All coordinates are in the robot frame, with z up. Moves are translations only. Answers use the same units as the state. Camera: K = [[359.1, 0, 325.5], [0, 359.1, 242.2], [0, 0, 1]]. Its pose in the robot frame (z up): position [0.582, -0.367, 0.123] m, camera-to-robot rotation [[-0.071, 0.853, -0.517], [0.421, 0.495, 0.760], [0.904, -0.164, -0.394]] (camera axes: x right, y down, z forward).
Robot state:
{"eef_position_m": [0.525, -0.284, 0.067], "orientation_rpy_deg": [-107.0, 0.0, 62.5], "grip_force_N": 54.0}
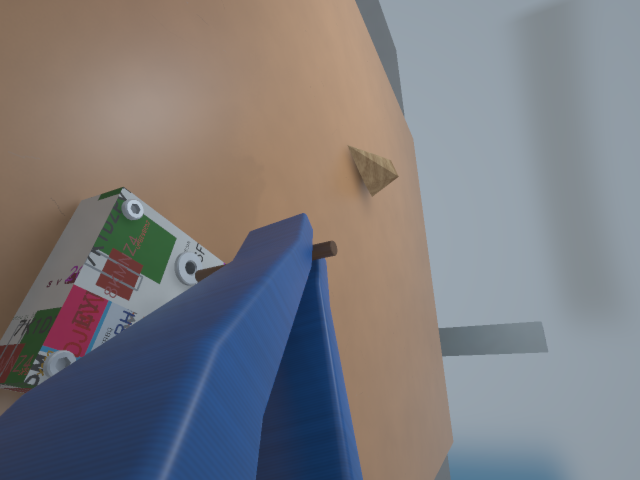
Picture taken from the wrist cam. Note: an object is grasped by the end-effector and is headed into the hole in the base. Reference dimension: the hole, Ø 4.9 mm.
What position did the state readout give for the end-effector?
[0.525, -0.284, 0.067]
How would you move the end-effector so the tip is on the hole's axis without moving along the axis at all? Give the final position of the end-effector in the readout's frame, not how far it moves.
[0.518, -0.280, 0.067]
